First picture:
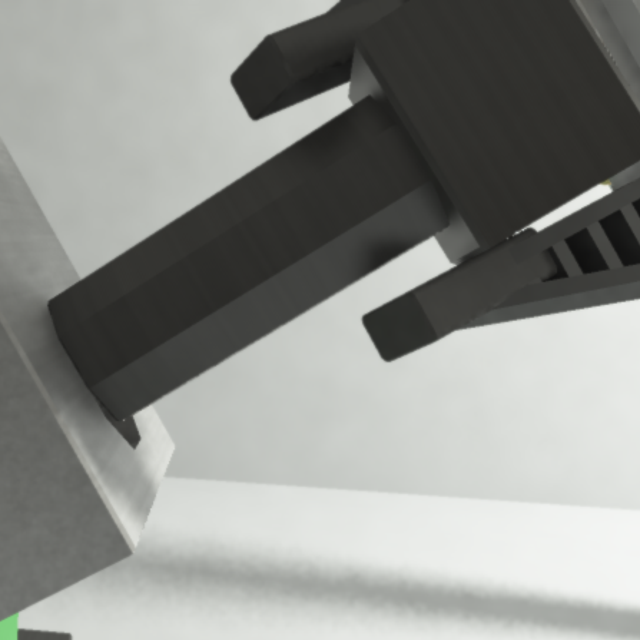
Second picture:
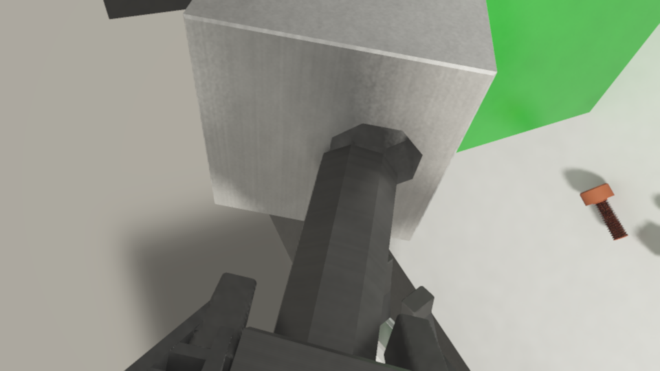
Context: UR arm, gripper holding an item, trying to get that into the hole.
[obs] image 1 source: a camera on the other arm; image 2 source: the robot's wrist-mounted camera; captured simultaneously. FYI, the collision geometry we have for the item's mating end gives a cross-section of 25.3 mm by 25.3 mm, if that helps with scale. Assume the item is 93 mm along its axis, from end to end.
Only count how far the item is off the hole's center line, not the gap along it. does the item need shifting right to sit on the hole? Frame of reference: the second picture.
yes

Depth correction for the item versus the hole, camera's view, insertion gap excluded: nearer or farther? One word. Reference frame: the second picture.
nearer

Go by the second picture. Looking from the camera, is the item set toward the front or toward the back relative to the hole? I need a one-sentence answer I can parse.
It is set toward the back.

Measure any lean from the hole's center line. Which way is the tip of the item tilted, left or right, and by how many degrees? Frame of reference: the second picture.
Right, 2.2 degrees
